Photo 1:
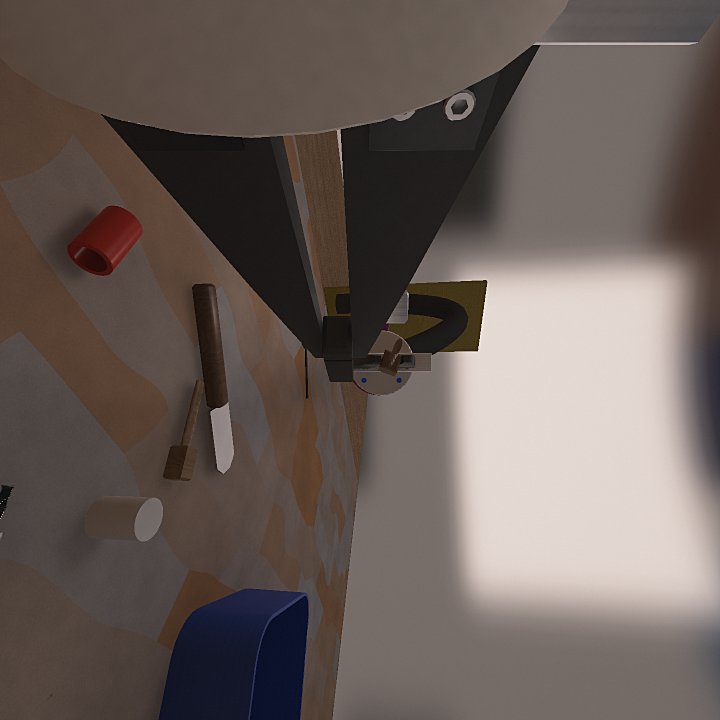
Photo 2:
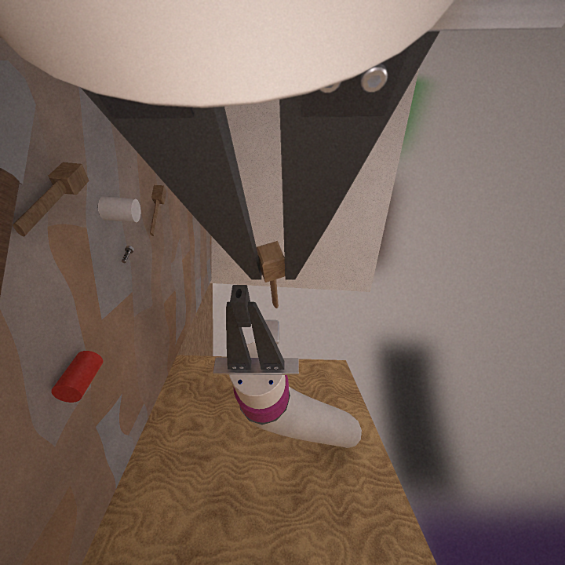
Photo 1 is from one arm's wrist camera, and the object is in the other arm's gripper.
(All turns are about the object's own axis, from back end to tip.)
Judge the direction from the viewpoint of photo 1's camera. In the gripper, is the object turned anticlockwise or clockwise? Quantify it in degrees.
20 degrees clockwise
